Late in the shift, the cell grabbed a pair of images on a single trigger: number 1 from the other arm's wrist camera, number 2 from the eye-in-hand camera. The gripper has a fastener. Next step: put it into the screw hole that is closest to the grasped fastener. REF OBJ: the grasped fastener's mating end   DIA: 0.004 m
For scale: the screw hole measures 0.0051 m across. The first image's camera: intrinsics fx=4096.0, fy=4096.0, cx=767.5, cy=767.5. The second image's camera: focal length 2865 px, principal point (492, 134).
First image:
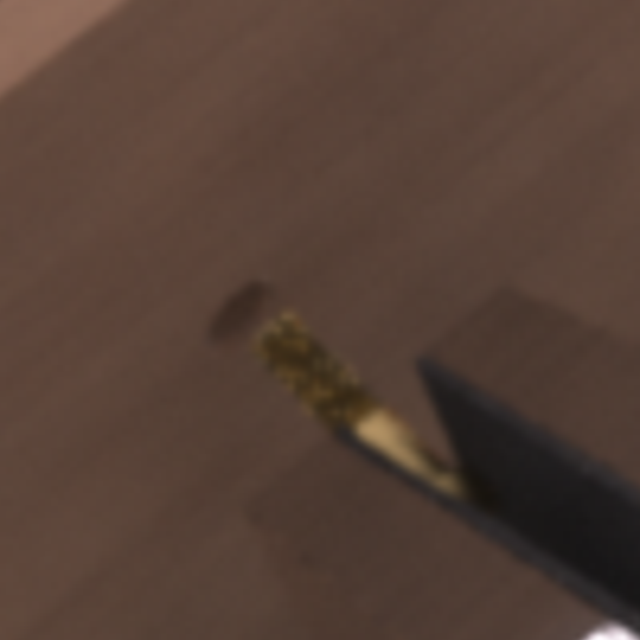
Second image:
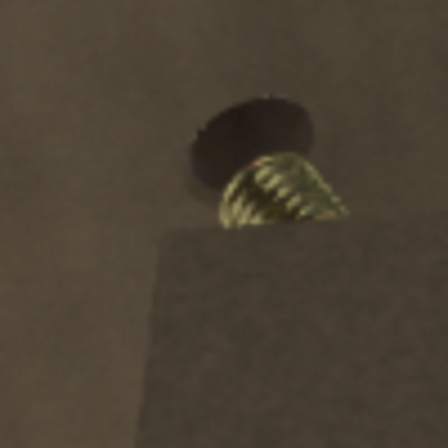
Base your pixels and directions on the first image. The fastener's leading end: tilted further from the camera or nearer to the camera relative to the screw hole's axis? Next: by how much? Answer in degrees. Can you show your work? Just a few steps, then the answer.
If it were straight, the fastener would be seen about 64° from end-on
It's seen about 75° from end-on
Its back end leans 75 - 64 = 11° further from the camera, so its leading end points nearer to the camera
Answer: 11° nearer

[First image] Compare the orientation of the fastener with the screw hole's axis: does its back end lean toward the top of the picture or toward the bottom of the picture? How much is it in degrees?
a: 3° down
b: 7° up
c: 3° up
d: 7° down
a

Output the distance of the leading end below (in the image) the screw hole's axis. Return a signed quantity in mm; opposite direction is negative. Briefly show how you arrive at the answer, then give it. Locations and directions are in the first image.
Leading end at (271, 331), screw hole at (240, 317)
Gap along the axis ≈ 2.4 mm
Pushed straight in, it lands at (246, 309)
Its miss has a component of 10.0 px toward the top of the picture
Scale that way ≈ 15.38 px/mm
Offset = 10.0 / 15.38 = 0.7 mm
Answer: -0.7

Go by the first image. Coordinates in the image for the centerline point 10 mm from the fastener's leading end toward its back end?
(378, 438)

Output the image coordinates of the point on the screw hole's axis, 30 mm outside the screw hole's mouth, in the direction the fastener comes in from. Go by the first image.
(562, 606)

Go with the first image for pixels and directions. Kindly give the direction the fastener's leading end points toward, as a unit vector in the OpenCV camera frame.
[-0.70, -0.70, 0.11]

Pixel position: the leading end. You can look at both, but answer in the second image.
(264, 190)

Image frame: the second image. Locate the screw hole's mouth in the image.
(256, 154)

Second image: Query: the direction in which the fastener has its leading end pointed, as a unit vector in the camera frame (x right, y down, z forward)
[-0.52, -0.60, 0.61]

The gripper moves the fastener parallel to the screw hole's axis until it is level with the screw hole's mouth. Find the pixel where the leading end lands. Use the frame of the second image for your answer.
(246, 147)

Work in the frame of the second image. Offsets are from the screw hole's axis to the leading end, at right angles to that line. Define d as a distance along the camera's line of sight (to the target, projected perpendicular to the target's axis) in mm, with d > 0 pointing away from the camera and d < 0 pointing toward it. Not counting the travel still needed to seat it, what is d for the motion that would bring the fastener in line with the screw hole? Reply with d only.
0.6

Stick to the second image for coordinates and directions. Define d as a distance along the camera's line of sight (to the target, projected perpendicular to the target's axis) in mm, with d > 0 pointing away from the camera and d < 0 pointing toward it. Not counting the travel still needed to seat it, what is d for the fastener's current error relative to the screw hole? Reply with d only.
-0.6
